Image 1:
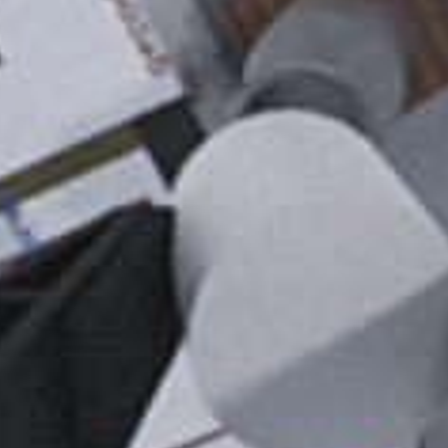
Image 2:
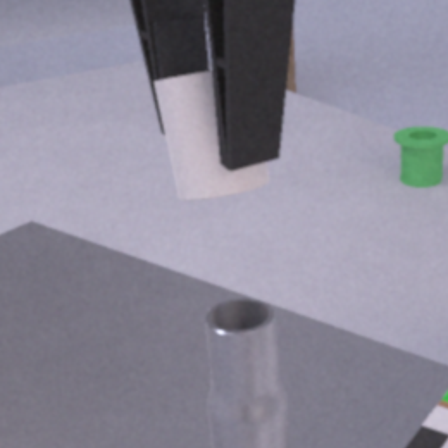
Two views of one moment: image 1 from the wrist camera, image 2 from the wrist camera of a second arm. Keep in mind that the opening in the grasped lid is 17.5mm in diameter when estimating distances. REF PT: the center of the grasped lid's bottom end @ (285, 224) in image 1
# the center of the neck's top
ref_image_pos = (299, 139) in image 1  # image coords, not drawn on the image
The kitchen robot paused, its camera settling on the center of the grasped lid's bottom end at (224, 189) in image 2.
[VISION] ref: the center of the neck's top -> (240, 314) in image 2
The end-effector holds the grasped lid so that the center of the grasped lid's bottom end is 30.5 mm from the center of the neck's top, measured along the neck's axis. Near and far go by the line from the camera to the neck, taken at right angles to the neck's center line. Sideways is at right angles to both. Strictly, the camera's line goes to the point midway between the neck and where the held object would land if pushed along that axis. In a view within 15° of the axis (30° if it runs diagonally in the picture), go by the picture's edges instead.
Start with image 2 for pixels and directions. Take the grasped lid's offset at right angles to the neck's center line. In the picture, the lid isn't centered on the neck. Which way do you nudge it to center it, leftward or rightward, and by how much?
Rightward, 1.1 mm

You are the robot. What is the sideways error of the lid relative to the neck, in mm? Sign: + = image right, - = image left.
-1.1 mm

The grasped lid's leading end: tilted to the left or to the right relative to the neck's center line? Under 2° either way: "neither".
right

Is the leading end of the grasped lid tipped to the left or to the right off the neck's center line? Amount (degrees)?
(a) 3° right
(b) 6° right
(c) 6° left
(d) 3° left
b

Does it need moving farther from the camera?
No.

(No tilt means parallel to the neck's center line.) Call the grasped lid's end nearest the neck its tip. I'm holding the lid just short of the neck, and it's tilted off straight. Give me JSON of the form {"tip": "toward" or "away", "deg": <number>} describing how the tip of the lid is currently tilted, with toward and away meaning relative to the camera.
{"tip": "toward", "deg": 14}

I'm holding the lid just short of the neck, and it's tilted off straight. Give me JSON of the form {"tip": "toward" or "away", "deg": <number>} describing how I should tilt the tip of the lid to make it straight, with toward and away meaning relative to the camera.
{"tip": "away", "deg": 14}
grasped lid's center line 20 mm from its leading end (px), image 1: (325, 310)
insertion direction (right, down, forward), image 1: [0.00, -0.31, 0.95]
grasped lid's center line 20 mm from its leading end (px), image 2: (206, 96)
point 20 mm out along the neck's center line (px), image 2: (233, 237)
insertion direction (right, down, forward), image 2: [0.05, 0.87, 0.49]
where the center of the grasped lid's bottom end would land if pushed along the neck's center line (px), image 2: (235, 311)
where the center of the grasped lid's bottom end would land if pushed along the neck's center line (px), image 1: (320, 138)

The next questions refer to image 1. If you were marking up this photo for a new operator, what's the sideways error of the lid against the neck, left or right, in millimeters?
Right, 2.0 mm

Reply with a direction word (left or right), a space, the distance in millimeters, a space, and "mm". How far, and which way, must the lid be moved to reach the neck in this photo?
left 2.0 mm
